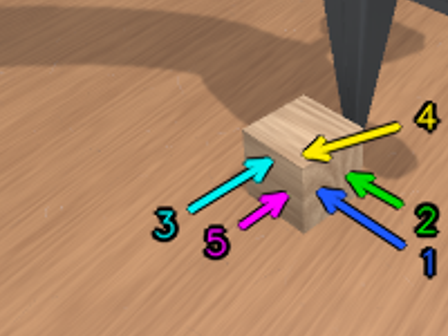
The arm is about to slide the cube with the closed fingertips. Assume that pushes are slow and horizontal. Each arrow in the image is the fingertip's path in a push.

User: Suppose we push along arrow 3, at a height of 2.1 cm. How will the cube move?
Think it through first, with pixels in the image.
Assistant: The push goes from (191, 209) to (268, 161).
In the image, it goes mostly right.
The center of mass is at (303, 162).
The push's line passes above the center of mass.
Pushing right, above the center of mass, turns it clockwise.
Answer: It slides, and turns clockwise by about 15° (seen from above).
